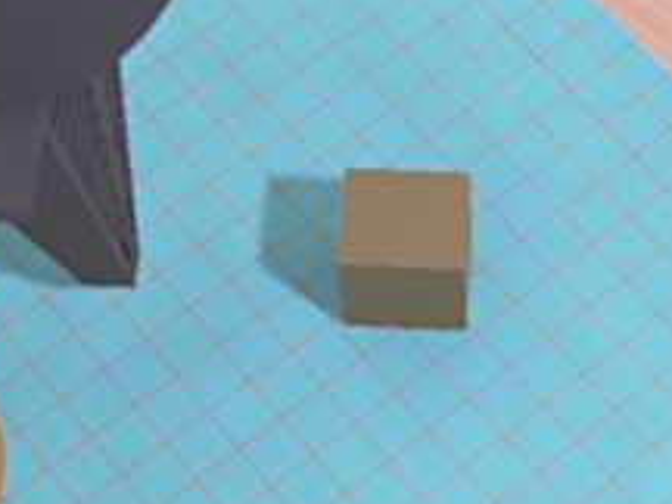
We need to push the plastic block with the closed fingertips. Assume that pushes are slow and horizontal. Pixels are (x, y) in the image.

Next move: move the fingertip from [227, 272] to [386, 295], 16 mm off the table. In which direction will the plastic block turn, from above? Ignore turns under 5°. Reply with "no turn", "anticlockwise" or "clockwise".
anticlockwise
